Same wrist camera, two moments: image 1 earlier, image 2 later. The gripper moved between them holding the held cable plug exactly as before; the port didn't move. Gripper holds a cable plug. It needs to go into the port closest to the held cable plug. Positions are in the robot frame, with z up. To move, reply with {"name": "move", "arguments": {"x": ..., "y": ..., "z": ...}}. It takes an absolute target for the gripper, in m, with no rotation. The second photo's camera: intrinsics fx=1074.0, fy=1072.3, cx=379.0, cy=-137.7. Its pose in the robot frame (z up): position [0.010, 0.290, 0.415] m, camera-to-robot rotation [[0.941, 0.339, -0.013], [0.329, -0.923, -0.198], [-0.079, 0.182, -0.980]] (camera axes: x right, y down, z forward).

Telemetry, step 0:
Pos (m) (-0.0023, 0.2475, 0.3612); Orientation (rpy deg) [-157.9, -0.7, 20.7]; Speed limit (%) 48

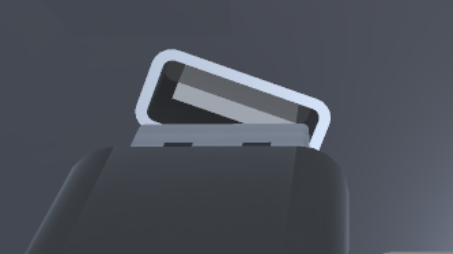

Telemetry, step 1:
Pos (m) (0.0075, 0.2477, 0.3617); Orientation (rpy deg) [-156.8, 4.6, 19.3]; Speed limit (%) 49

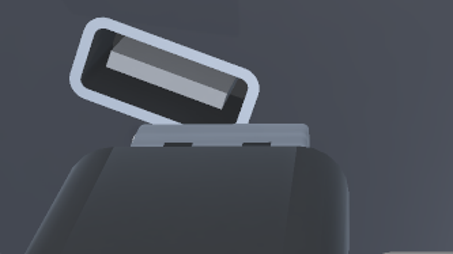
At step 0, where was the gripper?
(-0.0023, 0.2475, 0.3612)
